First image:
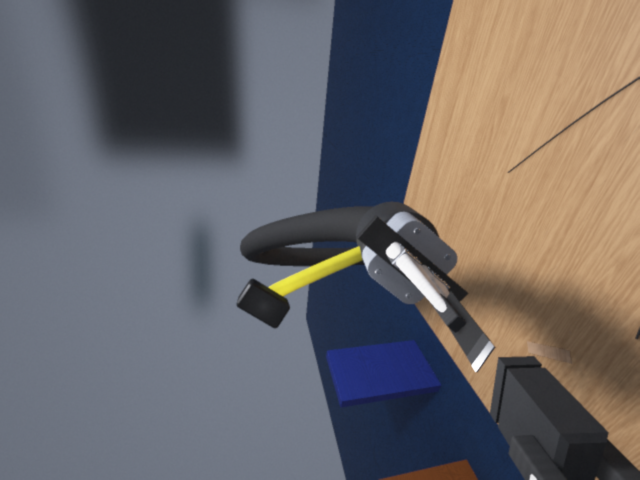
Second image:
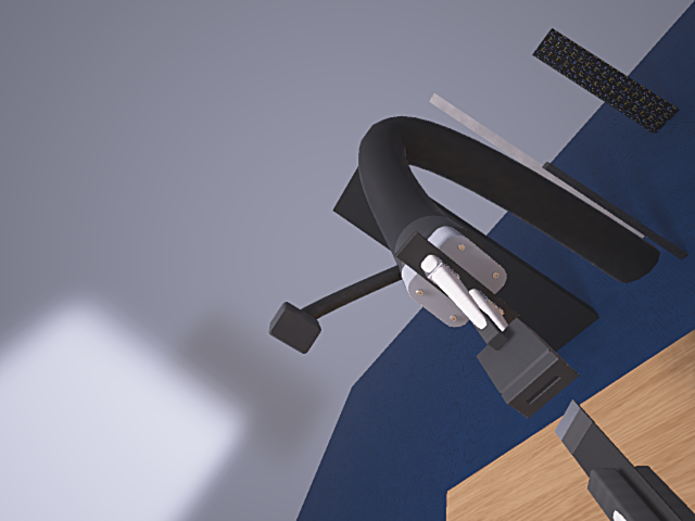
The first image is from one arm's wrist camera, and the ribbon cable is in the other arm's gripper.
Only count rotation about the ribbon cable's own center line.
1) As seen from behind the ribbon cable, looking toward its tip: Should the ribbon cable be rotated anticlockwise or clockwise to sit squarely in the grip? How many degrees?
anticlockwise, 17.0°

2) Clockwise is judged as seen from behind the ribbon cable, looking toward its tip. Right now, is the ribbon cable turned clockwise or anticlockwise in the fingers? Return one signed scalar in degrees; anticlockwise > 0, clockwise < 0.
-17.0

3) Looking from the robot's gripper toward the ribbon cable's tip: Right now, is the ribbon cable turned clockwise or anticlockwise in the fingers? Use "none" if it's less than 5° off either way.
clockwise
